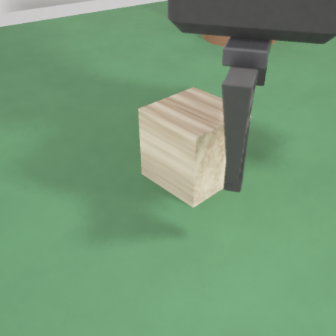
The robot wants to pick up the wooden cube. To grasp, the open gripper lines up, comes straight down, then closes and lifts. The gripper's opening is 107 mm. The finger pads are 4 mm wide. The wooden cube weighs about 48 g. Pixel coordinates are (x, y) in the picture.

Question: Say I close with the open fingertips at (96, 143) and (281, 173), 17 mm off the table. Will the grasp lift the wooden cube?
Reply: Yes
